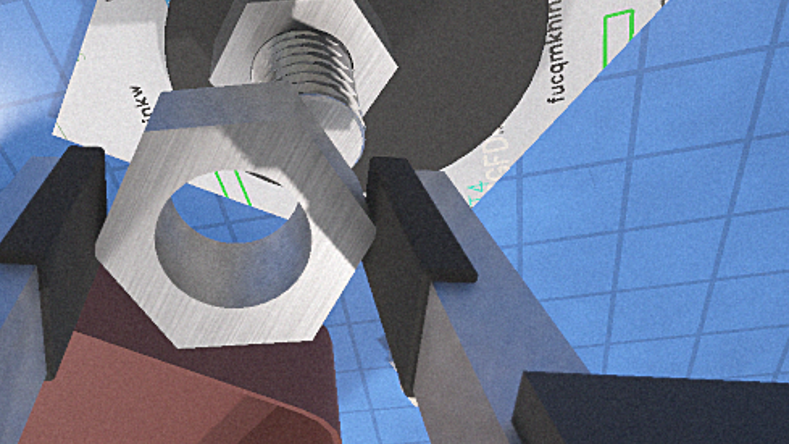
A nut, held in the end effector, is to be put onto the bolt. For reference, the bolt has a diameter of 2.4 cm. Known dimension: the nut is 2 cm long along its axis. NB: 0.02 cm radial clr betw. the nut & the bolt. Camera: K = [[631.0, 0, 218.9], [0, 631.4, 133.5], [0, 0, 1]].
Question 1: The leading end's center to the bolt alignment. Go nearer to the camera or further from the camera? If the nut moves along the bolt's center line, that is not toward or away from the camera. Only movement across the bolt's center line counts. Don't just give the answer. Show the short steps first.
Leading end at (234, 185), bolt at (307, 144)
Gap along the axis ≈ 14.3 mm
Pushed straight on, it lands at (237, 138)
Its miss has a component of 6.8 px nearer to the camera
Scale that way ≈ 3.93 px/mm
Offset = 6.8 / 3.93 = 1.7 mm
Answer: Further
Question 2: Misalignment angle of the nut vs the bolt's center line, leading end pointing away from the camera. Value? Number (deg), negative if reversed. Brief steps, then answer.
Leading end at (234, 185)
20 mm back along its center line: (232, 240)
If it were straight, that would be at (229, 269)
The difference has a component of 24.5 px nearer to the camera
At about 4.4 px/mm, that's 24.5 / 4.4 = 5.6 mm
Its back end leans asin(5.6 / 20) = 16° that way, so its leading end points further from the camera
Answer: 16
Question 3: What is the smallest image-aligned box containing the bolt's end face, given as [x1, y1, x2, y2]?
[253, 100, 361, 185]
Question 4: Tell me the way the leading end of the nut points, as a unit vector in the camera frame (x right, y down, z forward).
[0.04, -0.35, 0.94]
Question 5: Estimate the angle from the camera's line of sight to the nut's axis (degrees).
25°
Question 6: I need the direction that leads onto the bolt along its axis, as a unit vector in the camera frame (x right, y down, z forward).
[0.06, -0.60, 0.80]
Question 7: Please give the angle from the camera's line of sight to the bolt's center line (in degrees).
38°
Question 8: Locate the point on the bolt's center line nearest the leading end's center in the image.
(311, 192)
